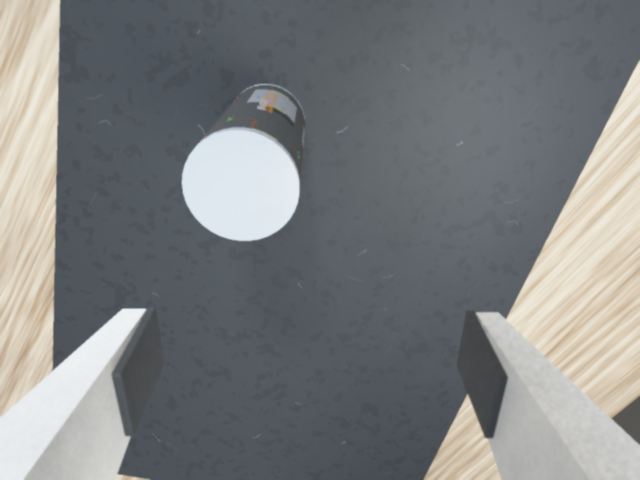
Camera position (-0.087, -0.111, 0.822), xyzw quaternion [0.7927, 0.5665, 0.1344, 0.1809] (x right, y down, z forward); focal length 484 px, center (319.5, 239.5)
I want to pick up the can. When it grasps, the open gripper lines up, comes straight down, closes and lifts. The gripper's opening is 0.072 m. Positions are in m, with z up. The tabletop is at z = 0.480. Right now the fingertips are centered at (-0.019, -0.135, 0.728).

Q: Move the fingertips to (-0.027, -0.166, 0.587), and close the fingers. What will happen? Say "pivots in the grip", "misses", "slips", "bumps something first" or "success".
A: success

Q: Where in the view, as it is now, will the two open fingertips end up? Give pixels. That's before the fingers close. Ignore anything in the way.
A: (178, 167) and (321, 169)

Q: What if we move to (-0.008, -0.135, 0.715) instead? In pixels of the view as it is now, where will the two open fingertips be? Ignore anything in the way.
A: (192, 337) and (456, 339)

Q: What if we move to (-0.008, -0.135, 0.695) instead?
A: (209, 298) and (441, 301)

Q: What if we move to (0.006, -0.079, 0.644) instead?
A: (376, 217) and (555, 219)

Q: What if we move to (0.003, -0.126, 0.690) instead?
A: (249, 307) and (469, 309)
